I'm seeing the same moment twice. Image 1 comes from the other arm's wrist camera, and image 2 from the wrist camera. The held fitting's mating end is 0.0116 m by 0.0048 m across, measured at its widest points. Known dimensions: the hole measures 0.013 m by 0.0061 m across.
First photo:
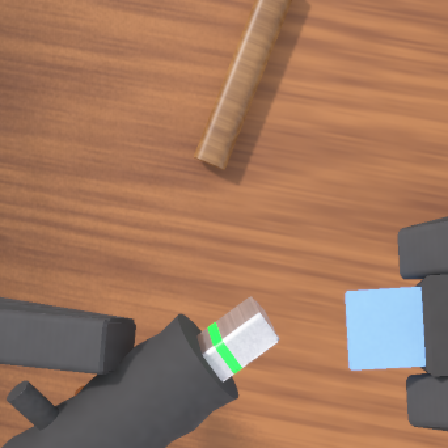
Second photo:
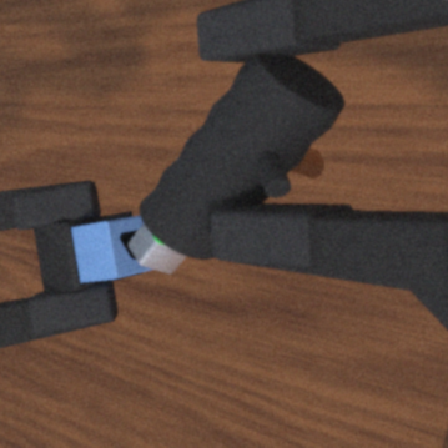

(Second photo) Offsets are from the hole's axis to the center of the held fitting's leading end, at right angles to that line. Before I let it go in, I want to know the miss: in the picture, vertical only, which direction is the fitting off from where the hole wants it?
Down
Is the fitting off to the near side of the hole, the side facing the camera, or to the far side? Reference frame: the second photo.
near
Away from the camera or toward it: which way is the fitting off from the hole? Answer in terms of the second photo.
toward
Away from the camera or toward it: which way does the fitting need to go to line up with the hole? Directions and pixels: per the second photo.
away
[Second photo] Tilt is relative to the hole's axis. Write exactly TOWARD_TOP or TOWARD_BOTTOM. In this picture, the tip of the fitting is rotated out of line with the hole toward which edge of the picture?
TOWARD_BOTTOM
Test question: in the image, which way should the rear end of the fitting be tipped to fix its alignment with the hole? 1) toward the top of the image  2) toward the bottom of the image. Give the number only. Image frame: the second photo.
2
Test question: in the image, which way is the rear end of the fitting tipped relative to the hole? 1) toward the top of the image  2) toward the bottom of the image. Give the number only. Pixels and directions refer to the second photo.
1
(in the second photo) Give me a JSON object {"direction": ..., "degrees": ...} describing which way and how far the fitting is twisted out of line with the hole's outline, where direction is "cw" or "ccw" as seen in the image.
{"direction": "cw", "degrees": 30.8}
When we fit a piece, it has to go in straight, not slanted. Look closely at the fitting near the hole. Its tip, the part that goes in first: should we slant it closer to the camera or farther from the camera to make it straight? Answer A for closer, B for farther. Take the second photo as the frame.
A
